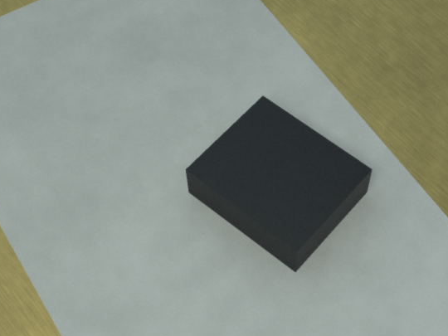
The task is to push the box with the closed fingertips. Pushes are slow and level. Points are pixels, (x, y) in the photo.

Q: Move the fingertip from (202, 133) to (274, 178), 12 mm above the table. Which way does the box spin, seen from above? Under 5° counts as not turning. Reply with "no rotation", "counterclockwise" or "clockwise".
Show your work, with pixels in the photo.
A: In the photo, it goes mostly right.
The center of mass is at (278, 181).
The push's line passes through the center of mass.
Pushing right, through the center of mass, slides it with almost no turn.
Answer: no rotation
